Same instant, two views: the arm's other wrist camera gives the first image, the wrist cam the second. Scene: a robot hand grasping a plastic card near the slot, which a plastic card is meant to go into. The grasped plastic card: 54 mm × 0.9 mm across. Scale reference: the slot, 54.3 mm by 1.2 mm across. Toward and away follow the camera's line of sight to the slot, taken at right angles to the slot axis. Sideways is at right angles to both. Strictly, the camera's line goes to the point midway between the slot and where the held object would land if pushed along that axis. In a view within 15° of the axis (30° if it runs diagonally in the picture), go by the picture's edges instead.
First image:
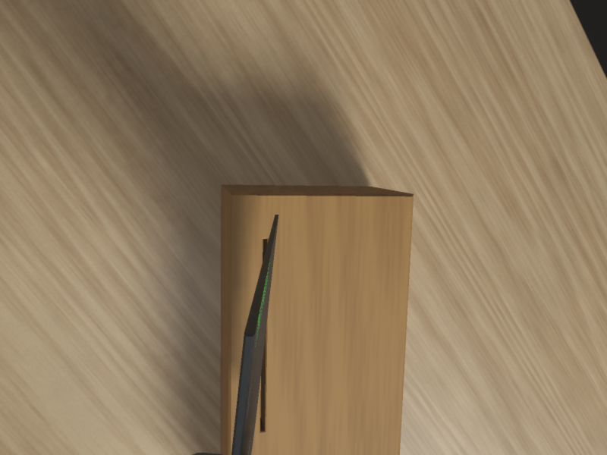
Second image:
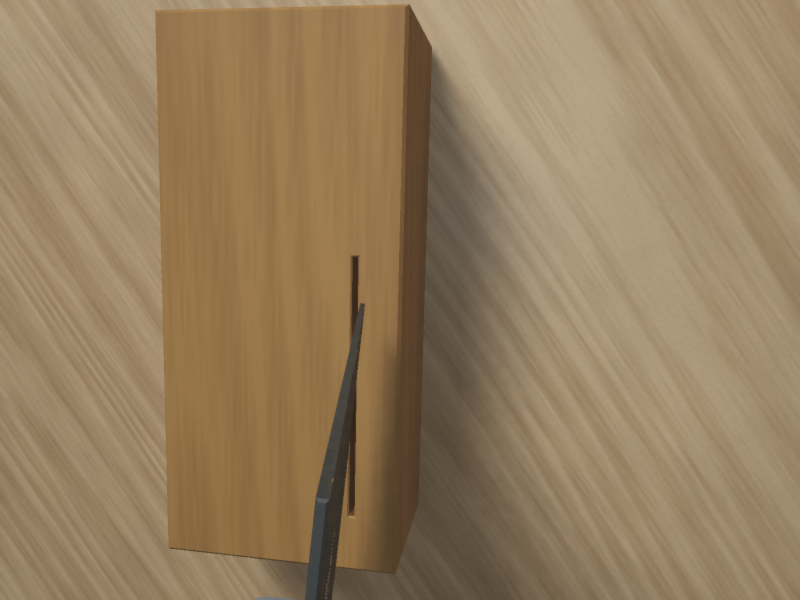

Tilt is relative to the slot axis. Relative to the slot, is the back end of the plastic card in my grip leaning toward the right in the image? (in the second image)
Yes
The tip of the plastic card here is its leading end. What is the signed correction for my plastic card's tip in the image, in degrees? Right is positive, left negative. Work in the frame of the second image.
11°
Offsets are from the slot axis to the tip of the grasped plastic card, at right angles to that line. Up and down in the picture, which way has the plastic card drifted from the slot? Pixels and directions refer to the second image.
Down
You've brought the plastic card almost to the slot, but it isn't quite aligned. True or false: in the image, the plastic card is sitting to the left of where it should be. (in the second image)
False
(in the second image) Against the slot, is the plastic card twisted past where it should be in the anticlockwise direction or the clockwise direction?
clockwise
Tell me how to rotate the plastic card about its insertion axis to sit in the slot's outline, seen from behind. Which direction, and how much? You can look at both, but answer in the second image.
Counterclockwise, 5 degrees
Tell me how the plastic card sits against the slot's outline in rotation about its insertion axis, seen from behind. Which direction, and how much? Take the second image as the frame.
Clockwise, 5 degrees
